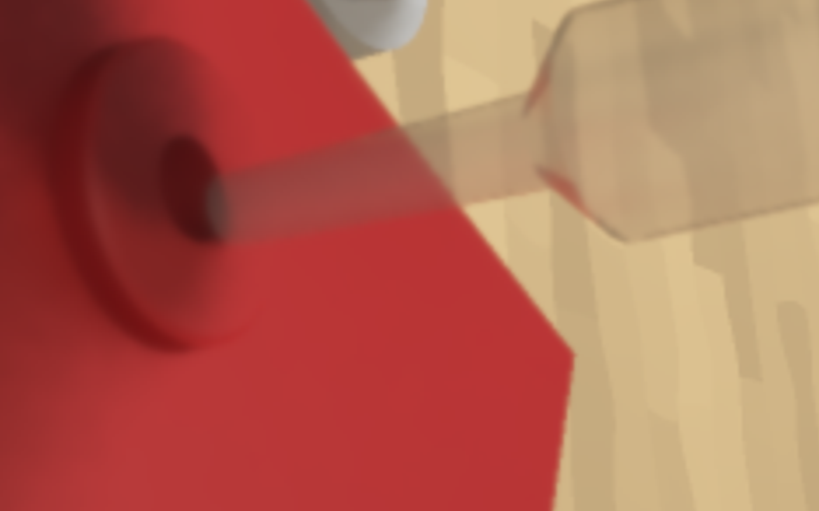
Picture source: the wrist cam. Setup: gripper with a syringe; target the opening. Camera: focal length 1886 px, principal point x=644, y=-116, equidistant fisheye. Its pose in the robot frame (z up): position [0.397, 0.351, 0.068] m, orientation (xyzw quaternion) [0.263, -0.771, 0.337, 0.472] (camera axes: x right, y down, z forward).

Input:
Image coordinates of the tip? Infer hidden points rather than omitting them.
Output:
x=230, y=210

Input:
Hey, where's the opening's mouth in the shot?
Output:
x=192, y=188

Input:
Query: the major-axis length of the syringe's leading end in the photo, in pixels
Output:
73

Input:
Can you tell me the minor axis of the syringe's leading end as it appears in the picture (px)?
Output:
42

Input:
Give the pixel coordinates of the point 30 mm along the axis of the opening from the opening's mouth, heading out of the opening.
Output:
x=782, y=38

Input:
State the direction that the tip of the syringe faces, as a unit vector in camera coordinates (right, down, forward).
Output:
[-0.89, 0.26, 0.37]

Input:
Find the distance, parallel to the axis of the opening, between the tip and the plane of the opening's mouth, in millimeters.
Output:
1.0 mm

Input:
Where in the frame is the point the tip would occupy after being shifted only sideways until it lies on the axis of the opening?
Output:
x=209, y=184

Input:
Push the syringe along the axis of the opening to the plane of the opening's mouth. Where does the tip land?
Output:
x=213, y=214

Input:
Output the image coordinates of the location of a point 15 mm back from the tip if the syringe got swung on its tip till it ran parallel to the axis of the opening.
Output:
x=504, y=143

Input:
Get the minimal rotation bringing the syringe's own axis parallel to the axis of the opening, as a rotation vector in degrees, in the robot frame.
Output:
[2, -1, 0]

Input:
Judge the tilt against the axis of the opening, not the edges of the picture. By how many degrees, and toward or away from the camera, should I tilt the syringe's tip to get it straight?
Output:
2 degrees, toward the camera.

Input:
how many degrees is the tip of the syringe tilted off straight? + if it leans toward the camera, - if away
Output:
-2°

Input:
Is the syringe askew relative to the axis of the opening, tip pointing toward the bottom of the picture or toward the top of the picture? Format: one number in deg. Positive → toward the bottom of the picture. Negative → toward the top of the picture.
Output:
-1

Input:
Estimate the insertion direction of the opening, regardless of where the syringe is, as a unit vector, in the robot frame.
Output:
[0.00, 0.00, -1.00]

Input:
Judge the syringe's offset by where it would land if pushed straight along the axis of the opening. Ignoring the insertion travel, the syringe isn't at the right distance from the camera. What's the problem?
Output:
It's too far from the camera.

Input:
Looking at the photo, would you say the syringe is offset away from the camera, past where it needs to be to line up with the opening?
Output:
Yes

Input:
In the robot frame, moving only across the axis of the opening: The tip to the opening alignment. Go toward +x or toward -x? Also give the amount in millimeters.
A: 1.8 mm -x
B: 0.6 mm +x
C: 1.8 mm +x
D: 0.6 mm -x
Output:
C

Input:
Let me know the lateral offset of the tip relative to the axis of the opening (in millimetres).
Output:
1.8

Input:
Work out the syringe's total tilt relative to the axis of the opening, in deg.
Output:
2
